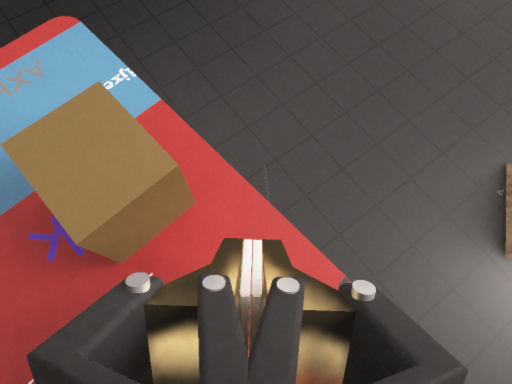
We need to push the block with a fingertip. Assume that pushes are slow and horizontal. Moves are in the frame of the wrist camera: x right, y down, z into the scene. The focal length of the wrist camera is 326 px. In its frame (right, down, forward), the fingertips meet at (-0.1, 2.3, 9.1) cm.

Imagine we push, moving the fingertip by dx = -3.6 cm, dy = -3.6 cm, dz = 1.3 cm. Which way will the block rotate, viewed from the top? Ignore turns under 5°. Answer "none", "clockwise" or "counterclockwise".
counterclockwise

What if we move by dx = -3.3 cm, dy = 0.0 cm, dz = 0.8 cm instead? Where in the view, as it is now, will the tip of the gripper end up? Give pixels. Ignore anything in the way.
(141, 266)

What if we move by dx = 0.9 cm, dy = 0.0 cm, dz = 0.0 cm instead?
(284, 273)
